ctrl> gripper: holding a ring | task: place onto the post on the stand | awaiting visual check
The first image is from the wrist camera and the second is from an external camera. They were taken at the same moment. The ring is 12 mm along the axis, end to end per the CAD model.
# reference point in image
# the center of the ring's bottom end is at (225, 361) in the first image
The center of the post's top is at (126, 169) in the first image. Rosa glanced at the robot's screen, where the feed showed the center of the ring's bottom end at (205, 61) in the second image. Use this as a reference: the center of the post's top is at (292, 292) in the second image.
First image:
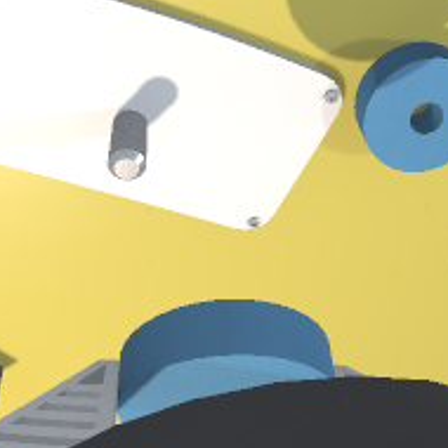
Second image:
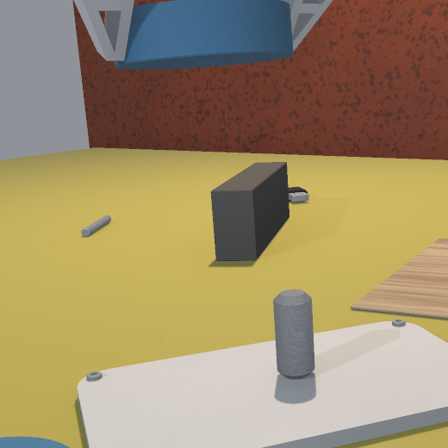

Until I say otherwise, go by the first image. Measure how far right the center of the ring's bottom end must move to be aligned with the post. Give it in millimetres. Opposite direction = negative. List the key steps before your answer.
Leading end at (225, 361), post at (126, 169)
Gap along the axis ≈ 64.8 mm
Pushed straight on, it lands at (209, 169)
Its miss has a component of 83.0 px right
Scale that way ≈ 3.52 px/mm
Offset = 83.0 / 3.52 = 23.6 mm
Final answer: -23.6
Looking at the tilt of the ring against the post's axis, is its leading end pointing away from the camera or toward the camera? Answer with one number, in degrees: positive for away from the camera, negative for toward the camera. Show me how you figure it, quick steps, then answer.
If it were straight, the ring would be seen about 56° from end-on
It's seen about 59° from end-on
Its rear end leans 59 - 56 = 3° away from the camera, so its leading end points toward the camera
Final answer: -3
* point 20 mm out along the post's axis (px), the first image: (122, 215)
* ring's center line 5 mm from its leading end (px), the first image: (226, 382)
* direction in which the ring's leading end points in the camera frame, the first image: [0.03, -0.75, 0.66]
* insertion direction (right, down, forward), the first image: [0.03, -0.72, 0.70]
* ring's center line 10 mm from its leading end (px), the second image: (201, 19)
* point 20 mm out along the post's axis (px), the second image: (288, 224)
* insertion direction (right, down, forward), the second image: [0.05, 0.97, 0.24]
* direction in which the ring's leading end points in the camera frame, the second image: [0.08, 0.98, 0.20]
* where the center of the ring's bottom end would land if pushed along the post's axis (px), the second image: (224, 312)
